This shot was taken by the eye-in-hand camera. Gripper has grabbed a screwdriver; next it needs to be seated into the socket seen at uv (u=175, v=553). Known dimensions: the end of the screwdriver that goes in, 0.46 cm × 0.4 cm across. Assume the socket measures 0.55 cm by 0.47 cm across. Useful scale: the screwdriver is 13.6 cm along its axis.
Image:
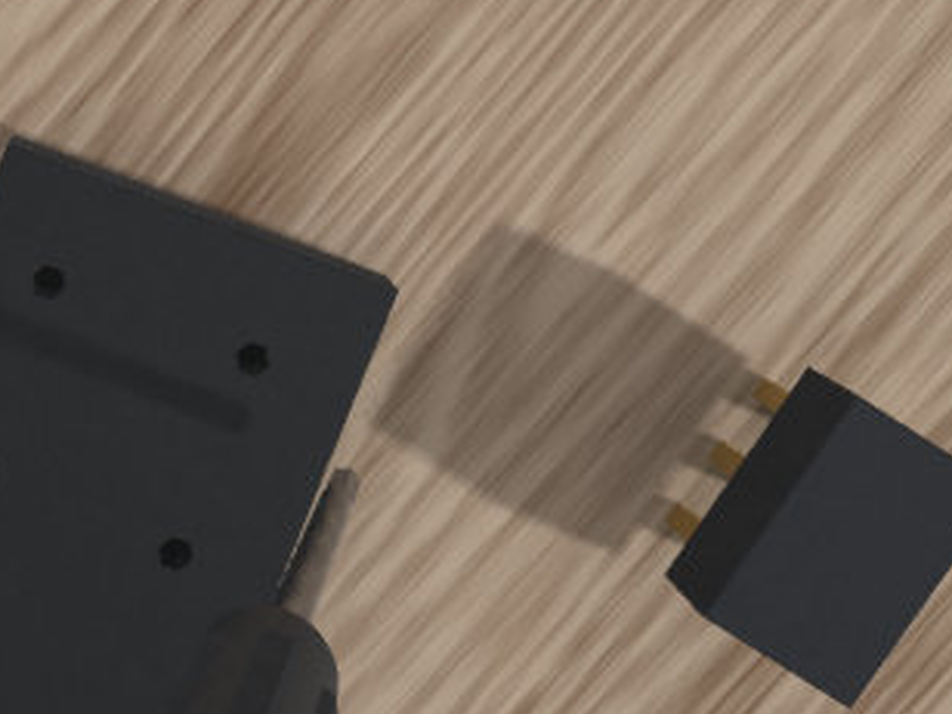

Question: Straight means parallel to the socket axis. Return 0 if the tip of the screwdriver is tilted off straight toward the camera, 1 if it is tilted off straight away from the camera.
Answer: 1
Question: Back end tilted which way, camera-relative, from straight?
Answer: Toward the camera.
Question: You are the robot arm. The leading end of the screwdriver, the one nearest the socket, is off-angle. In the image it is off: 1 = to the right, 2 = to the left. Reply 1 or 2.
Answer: 1
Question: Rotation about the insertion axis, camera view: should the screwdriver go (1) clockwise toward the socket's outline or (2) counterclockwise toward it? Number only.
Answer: 1
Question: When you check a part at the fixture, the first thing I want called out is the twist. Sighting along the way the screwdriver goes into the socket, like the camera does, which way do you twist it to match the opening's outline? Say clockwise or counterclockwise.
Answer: clockwise
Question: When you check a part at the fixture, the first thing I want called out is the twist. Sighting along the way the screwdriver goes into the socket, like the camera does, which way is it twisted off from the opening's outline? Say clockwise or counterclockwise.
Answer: counterclockwise
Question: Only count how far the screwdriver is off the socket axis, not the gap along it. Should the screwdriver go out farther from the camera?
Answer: Yes
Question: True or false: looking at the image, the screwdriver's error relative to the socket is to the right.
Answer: True
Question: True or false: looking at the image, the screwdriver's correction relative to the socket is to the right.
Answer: False
